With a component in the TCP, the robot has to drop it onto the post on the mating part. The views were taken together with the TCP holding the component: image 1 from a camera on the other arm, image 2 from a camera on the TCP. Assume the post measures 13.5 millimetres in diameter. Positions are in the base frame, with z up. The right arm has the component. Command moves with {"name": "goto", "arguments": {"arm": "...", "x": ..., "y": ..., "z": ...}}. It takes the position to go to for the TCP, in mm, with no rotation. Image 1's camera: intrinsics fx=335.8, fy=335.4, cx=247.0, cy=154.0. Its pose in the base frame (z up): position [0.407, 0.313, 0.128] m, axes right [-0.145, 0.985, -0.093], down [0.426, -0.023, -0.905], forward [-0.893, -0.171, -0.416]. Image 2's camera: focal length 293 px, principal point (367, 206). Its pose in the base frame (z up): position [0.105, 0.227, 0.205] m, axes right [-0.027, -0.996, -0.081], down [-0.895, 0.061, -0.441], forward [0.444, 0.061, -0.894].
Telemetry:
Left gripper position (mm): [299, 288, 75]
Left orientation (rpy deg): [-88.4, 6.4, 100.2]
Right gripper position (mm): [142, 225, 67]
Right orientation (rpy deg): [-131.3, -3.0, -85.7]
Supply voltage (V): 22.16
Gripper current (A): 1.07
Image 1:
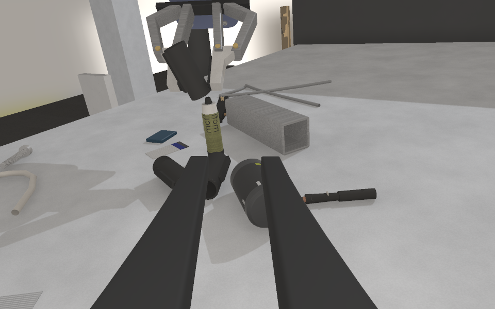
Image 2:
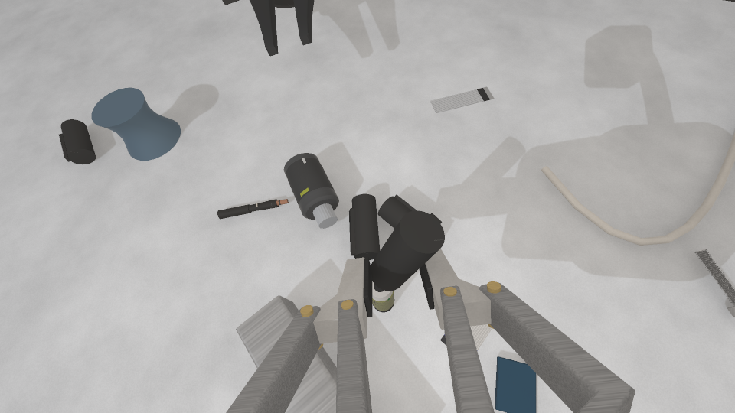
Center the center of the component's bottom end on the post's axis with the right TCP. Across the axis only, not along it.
{"name": "goto", "arguments": {"arm": "right", "x": 138, "y": 229, "z": 67}}
